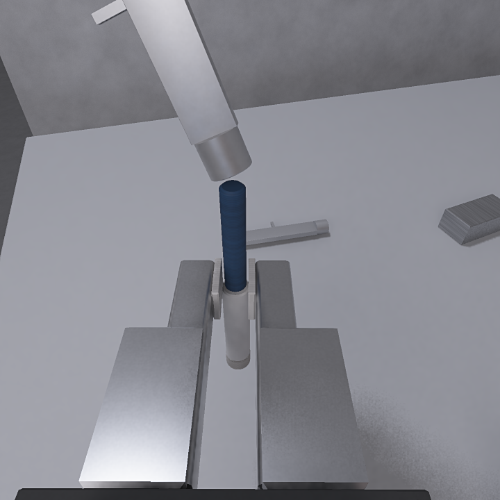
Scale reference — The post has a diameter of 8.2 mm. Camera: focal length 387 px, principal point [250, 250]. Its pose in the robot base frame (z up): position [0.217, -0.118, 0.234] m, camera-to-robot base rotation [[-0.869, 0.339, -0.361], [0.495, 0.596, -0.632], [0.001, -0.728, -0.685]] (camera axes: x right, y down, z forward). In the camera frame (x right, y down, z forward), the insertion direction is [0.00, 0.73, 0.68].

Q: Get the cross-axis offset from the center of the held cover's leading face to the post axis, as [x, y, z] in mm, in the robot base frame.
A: [0.0, 0.0, 0.0]

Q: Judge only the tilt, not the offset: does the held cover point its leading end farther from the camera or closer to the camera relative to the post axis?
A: Closer

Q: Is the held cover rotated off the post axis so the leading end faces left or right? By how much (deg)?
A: 22 degrees right

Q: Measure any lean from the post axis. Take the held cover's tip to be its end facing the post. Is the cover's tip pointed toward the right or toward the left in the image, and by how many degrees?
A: Toward the right, 22°

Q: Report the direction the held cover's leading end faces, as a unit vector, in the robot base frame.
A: [-0.21, 0.41, -0.89]

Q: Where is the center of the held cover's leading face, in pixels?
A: [231, 171]

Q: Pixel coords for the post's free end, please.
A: [232, 185]

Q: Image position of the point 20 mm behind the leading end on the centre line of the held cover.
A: [201, 103]

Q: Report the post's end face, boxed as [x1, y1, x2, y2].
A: [221, 180, 242, 191]

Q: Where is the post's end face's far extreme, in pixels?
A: [232, 179]

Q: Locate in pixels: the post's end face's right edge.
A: [242, 185]

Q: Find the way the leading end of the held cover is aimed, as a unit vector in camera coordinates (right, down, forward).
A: [0.38, 0.82, 0.42]

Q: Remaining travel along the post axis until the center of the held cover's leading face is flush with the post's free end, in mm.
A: 5 mm

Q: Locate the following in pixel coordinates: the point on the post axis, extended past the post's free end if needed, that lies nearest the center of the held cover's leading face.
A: [231, 171]

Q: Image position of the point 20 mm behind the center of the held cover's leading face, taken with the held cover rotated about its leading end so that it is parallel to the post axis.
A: [229, 102]

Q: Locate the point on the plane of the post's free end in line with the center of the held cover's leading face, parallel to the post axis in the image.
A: [232, 185]
